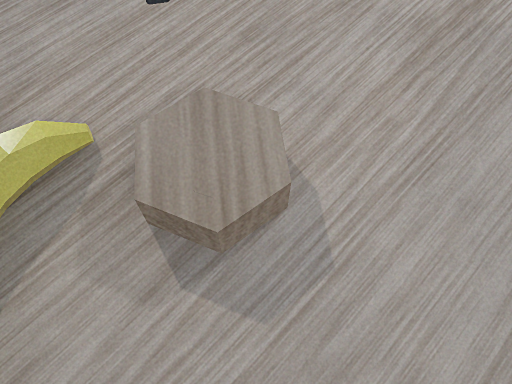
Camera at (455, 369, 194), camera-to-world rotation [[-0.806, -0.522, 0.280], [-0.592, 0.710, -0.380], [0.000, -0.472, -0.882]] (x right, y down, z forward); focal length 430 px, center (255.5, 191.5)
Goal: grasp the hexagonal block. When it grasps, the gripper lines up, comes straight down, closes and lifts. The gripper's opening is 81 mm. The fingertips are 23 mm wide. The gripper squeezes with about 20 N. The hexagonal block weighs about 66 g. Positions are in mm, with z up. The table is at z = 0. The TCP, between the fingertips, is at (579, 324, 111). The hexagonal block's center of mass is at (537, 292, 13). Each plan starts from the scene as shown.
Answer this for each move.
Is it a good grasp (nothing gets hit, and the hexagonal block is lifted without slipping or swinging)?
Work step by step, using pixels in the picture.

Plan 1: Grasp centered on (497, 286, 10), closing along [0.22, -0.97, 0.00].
Open fingertips: (254, 280) and (316, 140)
Their height above the table: 10 mm
Way in: clear.
The fingers overlap it by 16 mm from their tips.
They meet a corner or a slope.
That's too steep for friction to hold.
Answer: No

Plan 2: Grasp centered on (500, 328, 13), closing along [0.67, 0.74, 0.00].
Open fingertips: (135, 284) and (317, 247)
Their height above the table: 13 mm
Way in: clear.
The fingers overlap it by 13 mm from their tips.
They only catch its edge, so the first finger pushes it aside.
Answer: No
